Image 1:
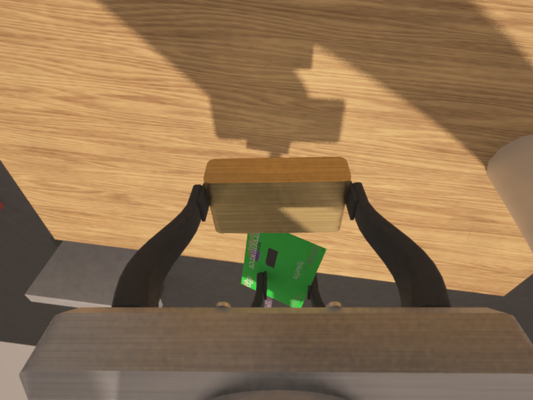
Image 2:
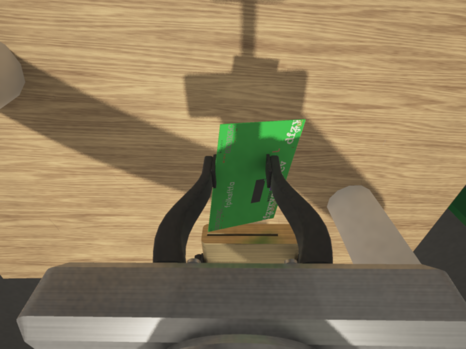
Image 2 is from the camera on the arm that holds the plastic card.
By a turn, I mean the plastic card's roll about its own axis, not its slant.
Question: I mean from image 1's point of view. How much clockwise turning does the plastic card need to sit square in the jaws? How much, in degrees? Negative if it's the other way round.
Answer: -23
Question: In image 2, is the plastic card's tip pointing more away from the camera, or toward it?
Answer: Away
